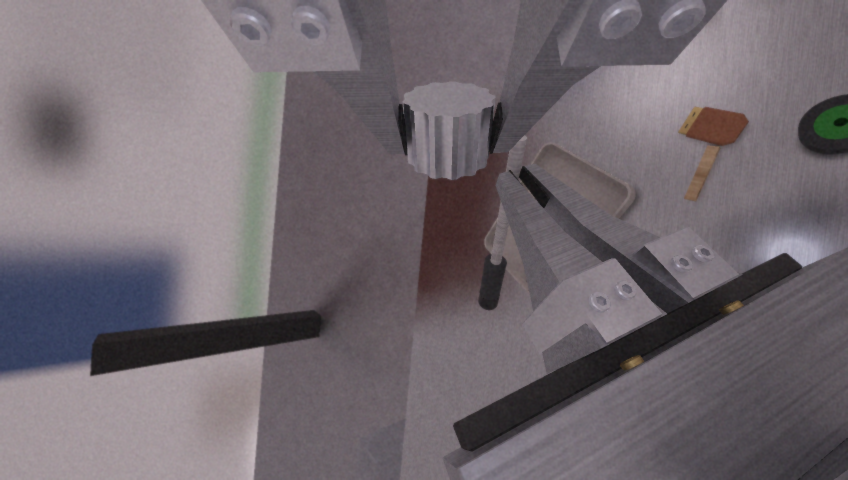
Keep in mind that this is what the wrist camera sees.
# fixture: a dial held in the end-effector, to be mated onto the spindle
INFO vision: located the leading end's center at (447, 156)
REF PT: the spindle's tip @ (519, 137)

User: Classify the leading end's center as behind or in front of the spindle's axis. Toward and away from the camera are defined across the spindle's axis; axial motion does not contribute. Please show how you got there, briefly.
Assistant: Leading end at (447, 156), spindle at (519, 137)
Gap along the axis ≈ 0.2 mm
Pushed straight on, it lands at (447, 157)
Its miss has a component of 24.8 px toward the viewer
Scale that way ≈ 1.41 px/mm
Offset = 24.8 / 1.41 = 17.6 mm
Answer: in front
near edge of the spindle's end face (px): (519, 140)
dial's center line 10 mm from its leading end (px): (448, 128)
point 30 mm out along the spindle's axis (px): (537, 43)
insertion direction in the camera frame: [0.02, 0.72, 0.69]
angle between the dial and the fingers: 28°
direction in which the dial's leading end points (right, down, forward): [0.02, 0.72, 0.69]
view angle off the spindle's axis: 64°
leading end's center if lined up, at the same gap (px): (519, 136)
